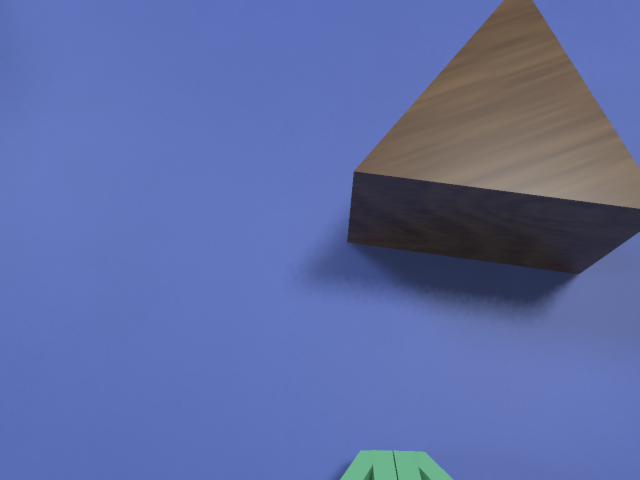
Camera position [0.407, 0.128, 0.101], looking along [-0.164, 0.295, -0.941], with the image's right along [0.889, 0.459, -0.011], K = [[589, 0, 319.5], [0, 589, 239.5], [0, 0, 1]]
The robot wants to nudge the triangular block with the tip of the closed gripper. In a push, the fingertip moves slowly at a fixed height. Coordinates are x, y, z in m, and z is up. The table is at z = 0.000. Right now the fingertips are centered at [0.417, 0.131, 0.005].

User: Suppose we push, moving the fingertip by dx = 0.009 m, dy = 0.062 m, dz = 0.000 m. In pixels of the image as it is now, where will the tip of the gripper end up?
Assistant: [581, 161]

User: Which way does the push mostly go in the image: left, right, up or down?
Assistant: up

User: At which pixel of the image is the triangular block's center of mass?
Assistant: [486, 162]

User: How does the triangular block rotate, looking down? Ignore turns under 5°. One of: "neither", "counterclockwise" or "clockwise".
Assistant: counterclockwise
